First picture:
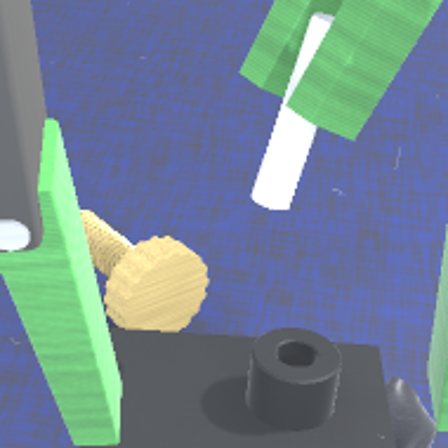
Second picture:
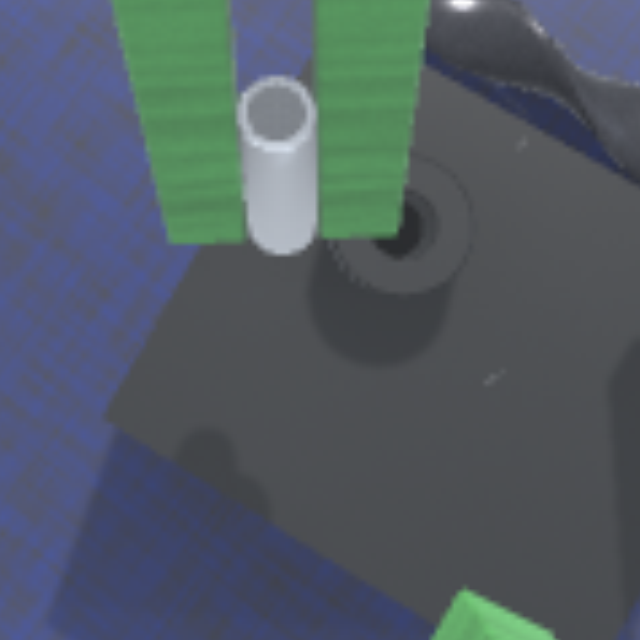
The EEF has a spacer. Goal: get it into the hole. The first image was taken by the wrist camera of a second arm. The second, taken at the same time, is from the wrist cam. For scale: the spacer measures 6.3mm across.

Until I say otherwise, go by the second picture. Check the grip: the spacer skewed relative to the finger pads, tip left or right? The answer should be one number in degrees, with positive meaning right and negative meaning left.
0

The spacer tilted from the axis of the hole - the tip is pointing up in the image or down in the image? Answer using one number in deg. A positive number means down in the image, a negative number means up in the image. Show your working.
Tip at [282, 221]
30 mm back along its center line: [276, 116]
If it were straight, that would be at [281, 214]
The difference has a component of 98.5 px up in the image
At about 12.82 px/mm, that's 98.5 / 12.82 = 7.7 mm
Its rear end leans asin(7.7 / 30) = 15° that way, so its tip points down in the image
Final answer: +15

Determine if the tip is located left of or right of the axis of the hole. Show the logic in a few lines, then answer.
Tip at [282, 221], hole at [402, 225]
Gap along the axis ≈ 22.4 mm
Pushed straight in, it lands at [282, 225]
Its miss has a component of 120.0 px left
Scale that way ≈ 9.66 px/mm
Offset = 120.0 / 9.66 = 12.4 mm
Final answer: left
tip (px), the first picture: [270, 201]
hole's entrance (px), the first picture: [296, 353]
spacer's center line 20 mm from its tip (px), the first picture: [309, 86]
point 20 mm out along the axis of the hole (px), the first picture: [311, 251]
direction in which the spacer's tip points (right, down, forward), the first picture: [-0.27, 0.86, 0.44]
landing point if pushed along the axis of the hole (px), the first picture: [257, 312]
